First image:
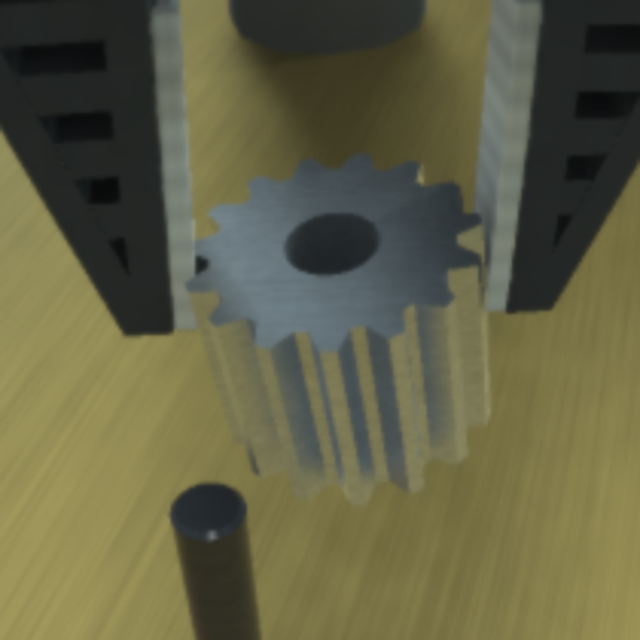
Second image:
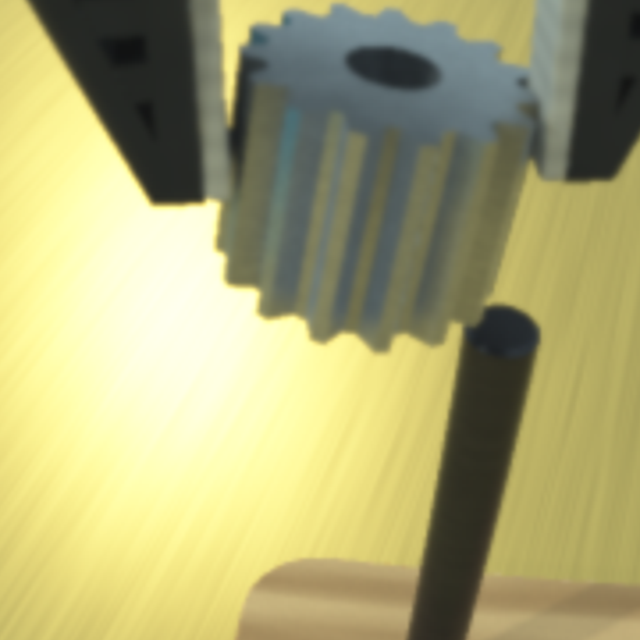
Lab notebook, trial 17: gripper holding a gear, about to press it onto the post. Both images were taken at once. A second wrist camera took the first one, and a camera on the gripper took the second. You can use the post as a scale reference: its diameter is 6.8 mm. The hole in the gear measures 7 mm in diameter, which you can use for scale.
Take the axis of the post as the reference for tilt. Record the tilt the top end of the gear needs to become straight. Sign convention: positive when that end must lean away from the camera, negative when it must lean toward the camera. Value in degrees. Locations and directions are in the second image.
-5°

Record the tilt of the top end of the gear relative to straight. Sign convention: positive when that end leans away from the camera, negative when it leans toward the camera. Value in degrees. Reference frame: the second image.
5°

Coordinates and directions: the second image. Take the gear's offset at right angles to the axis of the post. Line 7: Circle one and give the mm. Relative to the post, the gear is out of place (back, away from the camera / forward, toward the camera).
Forward, toward the camera, 5 mm

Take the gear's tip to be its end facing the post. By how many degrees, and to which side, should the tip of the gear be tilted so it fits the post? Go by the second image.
6° to the right

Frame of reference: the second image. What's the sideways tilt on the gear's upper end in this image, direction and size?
Right, 6°

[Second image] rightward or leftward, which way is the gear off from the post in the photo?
leftward

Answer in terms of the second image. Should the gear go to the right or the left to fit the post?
It should go to the right.
